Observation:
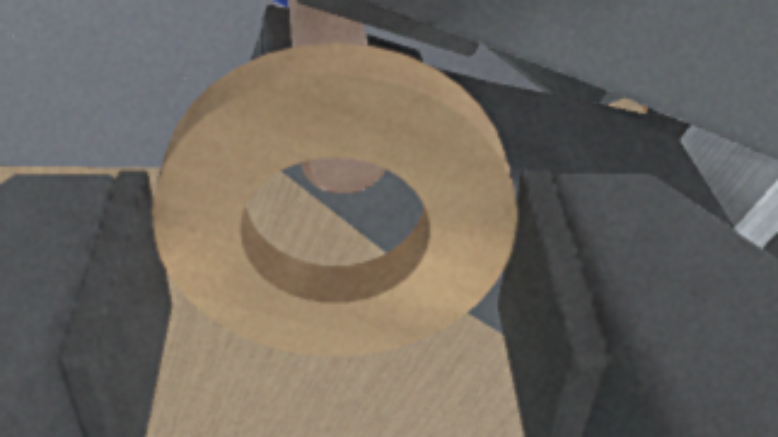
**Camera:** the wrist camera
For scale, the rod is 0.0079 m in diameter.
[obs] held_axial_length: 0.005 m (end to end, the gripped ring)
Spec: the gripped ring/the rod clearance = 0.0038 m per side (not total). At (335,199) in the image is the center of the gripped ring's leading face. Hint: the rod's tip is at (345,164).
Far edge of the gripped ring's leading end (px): (351,318)
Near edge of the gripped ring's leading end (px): (314,42)
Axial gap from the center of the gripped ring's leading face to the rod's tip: 4 mm
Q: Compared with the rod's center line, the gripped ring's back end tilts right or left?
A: Left
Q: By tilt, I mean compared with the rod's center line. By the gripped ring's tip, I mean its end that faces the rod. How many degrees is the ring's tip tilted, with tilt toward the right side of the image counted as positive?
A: 4°
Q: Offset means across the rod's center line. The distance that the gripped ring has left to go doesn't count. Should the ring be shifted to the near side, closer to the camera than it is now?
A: Yes
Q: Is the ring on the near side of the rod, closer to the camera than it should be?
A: No
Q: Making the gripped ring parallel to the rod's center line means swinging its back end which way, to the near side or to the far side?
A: Far side
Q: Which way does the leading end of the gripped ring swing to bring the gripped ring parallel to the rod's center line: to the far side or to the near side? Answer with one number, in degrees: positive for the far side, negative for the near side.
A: -2
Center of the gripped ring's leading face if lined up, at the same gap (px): (349,189)
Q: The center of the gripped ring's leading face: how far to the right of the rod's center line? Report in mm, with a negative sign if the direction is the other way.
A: -1
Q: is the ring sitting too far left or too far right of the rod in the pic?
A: too far left
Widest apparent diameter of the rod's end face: 73 px
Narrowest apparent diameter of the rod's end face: 58 px
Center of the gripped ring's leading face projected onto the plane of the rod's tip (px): (332,173)
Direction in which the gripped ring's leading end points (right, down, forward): [-0.01, -0.67, 0.74]
